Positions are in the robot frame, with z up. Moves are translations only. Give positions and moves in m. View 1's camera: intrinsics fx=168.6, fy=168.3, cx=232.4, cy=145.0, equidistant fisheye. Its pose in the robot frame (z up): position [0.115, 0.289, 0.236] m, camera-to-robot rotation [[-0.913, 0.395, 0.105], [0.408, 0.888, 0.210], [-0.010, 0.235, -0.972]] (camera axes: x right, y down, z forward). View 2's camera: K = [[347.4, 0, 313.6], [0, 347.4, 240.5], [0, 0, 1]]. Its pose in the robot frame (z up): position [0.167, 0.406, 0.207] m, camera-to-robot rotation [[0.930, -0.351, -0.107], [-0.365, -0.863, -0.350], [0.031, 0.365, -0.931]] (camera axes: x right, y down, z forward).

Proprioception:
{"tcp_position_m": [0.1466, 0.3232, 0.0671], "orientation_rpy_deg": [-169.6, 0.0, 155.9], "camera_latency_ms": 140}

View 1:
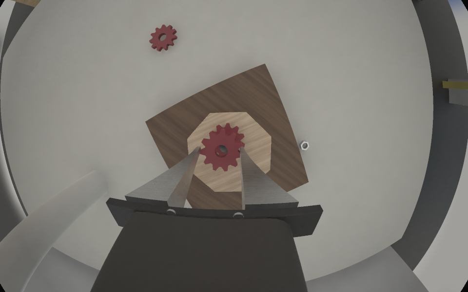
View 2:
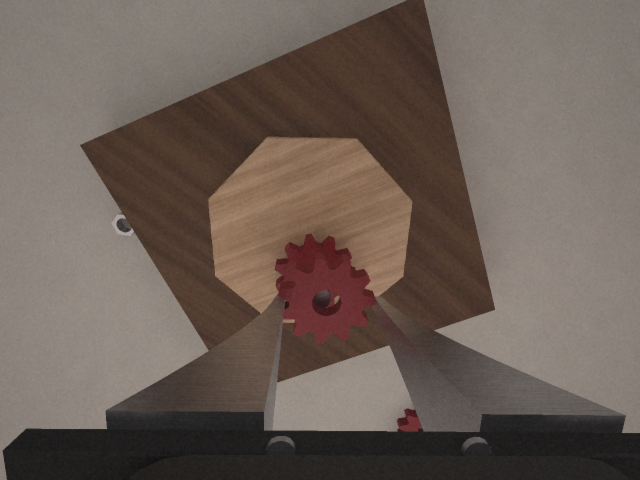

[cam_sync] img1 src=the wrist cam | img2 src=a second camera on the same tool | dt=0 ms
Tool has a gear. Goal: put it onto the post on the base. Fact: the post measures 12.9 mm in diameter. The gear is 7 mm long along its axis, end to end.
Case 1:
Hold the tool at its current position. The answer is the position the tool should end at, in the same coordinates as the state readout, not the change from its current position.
[0.1466, 0.3232, 0.0671]
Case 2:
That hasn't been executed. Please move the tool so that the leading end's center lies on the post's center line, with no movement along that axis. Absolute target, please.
[0.1420, 0.3222, 0.0671]
